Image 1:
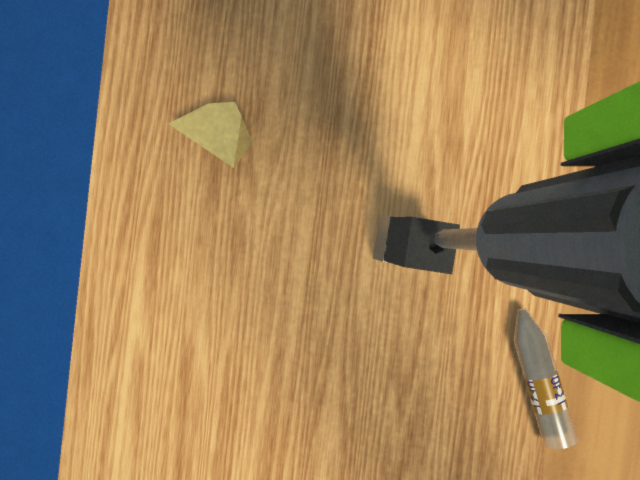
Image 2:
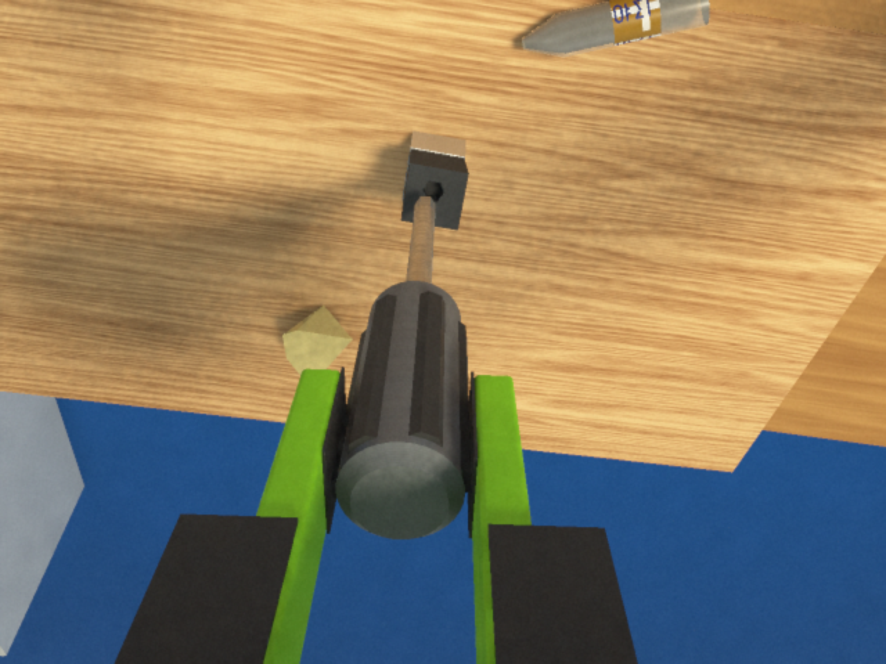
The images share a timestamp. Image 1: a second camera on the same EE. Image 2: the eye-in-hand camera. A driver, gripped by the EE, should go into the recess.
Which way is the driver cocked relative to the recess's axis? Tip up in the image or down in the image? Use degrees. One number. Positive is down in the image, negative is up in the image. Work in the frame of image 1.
1

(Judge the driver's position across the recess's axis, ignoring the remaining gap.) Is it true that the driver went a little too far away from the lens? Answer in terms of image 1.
No

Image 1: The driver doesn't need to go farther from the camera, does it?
Yes, it does.

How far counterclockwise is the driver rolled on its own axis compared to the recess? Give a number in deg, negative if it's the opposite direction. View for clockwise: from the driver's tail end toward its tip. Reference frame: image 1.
8

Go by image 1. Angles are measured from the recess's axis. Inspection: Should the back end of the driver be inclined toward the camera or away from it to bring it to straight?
The back end should be inclined 8° away from the camera.

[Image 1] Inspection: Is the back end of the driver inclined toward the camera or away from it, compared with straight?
The back end is inclined 8° toward the camera.
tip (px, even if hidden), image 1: (442, 238)
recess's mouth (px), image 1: (437, 244)
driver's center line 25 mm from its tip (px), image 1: (458, 239)
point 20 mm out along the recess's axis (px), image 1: (454, 247)
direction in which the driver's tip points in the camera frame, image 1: [-0.01, -0.01, 1.00]
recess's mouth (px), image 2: (433, 191)
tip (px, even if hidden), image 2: (425, 204)
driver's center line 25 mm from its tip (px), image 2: (423, 231)
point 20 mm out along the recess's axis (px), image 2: (434, 203)
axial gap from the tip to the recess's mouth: 11.9 mm
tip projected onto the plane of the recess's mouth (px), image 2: (425, 197)
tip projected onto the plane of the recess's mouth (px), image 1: (432, 237)

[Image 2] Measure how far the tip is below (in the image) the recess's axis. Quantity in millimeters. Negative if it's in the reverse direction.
2.2

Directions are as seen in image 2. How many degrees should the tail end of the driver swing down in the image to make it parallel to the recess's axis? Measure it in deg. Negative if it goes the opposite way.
-7
